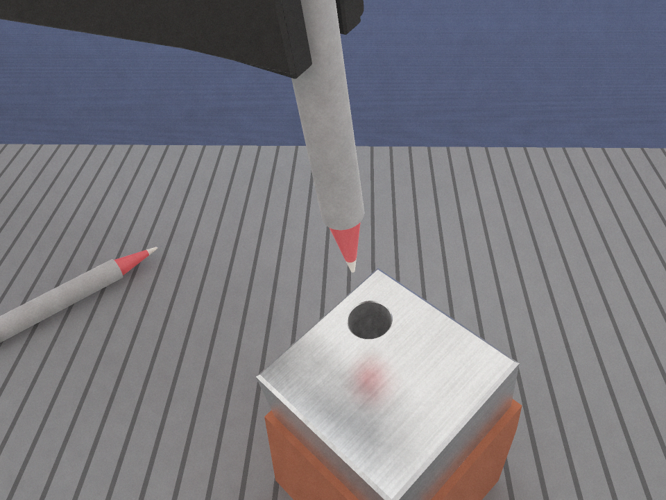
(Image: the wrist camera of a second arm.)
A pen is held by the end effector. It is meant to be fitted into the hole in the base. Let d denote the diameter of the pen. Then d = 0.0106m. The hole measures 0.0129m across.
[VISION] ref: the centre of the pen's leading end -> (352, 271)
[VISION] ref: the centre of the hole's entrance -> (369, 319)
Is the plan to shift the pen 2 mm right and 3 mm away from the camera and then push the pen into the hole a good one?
No. That move goes the wrong way. Shift the pen 2 mm right and 3 mm toward the camera. Then slide it straight in.
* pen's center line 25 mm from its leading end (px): (341, 206)
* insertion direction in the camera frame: [0.14, 0.65, 0.75]
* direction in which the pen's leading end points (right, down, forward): [0.14, 0.65, 0.75]
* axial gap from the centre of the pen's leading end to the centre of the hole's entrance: 20 mm
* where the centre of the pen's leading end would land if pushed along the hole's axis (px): (360, 313)
